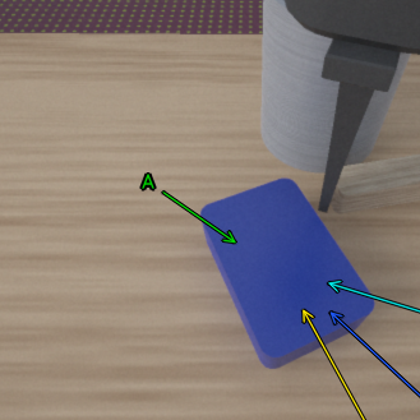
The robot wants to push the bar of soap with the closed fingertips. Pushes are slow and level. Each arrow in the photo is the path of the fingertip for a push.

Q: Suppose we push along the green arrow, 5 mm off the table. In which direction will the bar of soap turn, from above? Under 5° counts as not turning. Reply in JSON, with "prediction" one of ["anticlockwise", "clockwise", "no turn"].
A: {"prediction": "no turn"}
